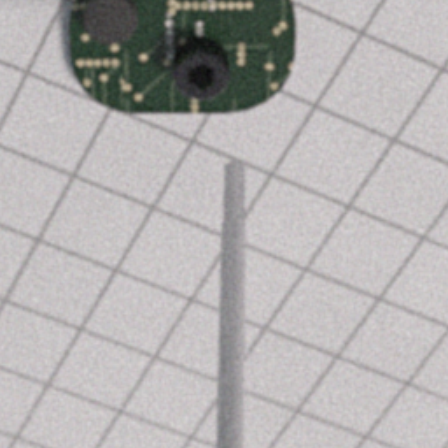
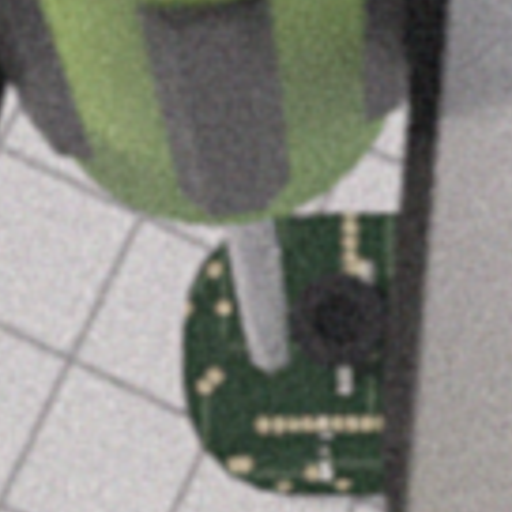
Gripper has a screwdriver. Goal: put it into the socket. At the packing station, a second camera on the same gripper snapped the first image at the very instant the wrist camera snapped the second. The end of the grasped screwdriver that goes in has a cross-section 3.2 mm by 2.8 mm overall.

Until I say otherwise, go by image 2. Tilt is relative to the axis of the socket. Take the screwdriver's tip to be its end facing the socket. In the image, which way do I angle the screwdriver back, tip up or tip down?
Tip up
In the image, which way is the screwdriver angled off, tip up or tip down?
Tip down
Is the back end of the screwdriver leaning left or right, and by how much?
Right, 3°
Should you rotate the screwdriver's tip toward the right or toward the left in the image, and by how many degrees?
Toward the right, 3°
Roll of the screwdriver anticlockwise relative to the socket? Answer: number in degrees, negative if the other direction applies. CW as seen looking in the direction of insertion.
0
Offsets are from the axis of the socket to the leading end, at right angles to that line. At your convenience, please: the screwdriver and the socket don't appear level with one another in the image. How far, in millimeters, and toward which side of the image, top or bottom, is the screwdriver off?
Toward the bottom, 1 mm
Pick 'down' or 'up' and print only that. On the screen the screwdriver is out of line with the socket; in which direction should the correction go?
up
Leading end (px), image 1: x=234, y=167
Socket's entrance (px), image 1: x=201, y=77
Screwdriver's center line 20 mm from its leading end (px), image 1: x=232, y=286
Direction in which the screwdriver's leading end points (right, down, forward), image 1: [0.06, -0.75, 0.66]
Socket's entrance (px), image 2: x=337, y=321
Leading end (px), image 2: x=270, y=351
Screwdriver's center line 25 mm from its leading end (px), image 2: x=259, y=285
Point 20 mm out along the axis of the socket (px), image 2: x=323, y=333
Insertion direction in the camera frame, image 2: [-0.03, 0.06, 1.00]
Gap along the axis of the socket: 25 mm
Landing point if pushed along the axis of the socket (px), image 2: x=294, y=334
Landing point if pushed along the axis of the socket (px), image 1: x=227, y=70
